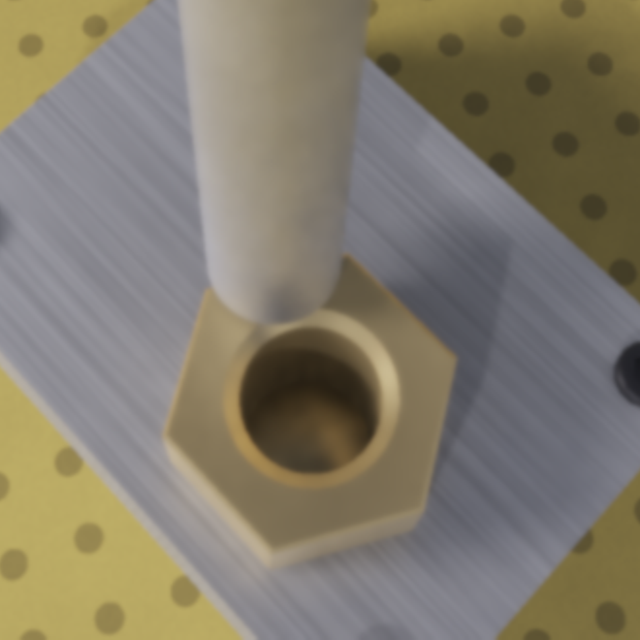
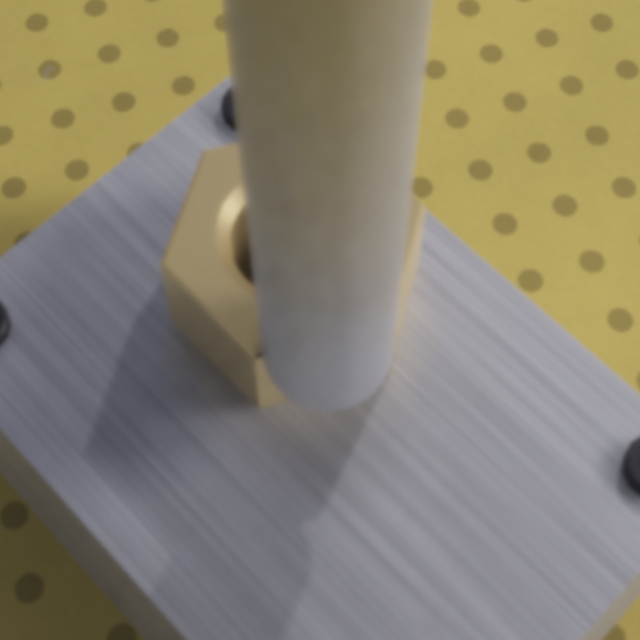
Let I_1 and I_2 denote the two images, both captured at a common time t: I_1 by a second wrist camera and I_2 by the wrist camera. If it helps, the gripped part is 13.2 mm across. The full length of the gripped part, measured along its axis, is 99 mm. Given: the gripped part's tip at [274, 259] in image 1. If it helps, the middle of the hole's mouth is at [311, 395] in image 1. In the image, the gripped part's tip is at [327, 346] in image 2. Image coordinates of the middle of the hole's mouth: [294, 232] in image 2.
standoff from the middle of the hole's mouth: 0.6 mm
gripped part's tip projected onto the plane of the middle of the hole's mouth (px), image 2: [327, 348]
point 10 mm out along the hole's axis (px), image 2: [292, 186]
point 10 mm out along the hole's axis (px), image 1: [313, 373]
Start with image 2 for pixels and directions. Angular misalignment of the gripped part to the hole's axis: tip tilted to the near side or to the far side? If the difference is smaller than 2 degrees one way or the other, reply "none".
far side
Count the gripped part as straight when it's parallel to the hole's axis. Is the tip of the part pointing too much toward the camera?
No
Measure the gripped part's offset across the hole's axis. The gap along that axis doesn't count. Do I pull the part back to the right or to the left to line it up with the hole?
left
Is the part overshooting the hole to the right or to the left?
right
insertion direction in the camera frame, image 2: [0.00, 0.58, 0.81]
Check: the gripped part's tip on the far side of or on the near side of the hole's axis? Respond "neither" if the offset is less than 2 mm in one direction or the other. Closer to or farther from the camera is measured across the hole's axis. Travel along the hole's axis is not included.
near side
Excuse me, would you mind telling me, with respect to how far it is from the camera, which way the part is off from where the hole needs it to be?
Too near the camera
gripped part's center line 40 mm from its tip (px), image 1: [274, 75]
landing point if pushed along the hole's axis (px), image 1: [274, 261]
